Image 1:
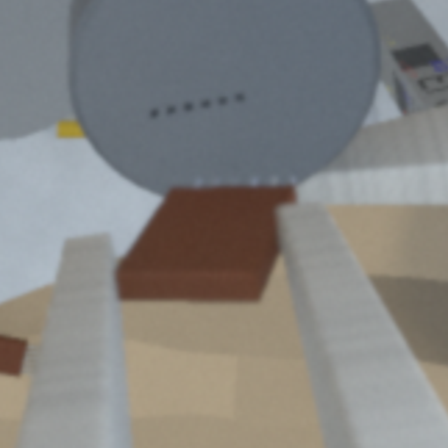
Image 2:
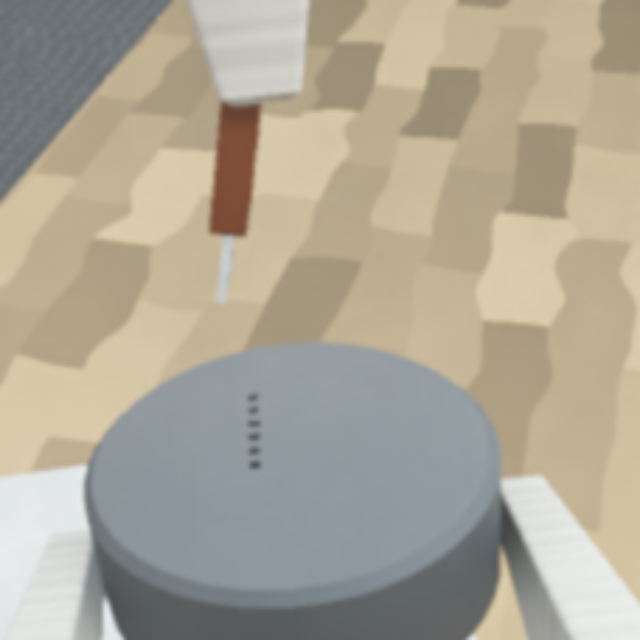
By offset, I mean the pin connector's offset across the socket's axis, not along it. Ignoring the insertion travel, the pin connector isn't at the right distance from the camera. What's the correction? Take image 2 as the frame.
Move it farther from the camera.

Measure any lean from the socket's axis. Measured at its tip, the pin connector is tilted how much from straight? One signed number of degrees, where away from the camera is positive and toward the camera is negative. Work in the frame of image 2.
-16°

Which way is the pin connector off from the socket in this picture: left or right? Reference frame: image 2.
left

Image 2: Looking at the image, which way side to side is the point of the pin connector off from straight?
Left

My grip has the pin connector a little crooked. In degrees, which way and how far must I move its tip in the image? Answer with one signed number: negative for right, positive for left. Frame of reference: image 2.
-14°
